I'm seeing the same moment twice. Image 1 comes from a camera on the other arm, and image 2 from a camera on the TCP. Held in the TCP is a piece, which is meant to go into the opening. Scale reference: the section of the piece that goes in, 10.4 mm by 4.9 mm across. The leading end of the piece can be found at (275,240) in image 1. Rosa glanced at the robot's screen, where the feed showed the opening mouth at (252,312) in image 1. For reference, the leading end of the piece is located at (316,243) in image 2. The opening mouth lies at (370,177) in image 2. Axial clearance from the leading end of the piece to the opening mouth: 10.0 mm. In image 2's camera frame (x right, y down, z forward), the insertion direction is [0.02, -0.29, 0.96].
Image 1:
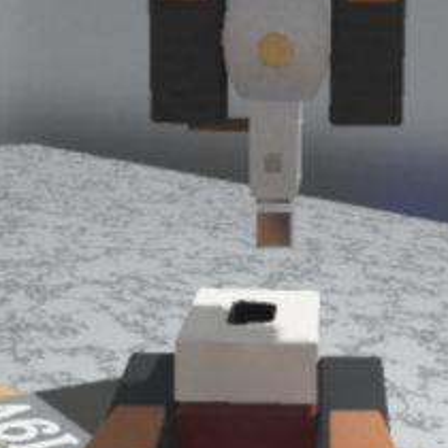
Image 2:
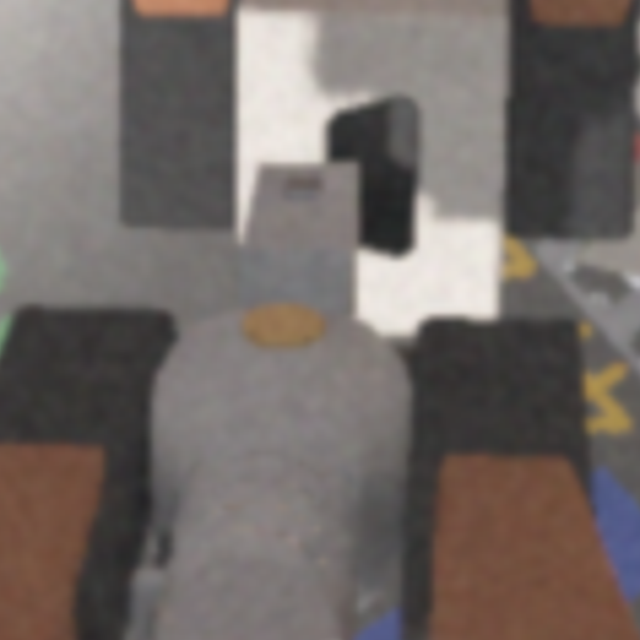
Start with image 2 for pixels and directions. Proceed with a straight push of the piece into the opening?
Not yet. Shift the piece 3.0 mm right and 0.6 mm towards the camera. Then push it straight in.
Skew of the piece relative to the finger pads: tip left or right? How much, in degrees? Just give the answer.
0 deg
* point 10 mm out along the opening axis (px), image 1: (253,241)
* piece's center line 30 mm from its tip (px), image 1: (278,16)
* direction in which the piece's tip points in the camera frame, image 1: [-0.02, 0.98, 0.17]
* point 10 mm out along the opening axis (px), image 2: (363,240)
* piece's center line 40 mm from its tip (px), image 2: (259,598)
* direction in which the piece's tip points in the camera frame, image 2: [0.02, -0.29, 0.96]
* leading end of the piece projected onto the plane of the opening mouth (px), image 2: (326,180)
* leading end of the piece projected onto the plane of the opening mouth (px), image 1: (274,311)
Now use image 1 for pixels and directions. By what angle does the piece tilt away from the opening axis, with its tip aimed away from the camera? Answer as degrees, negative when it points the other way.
0
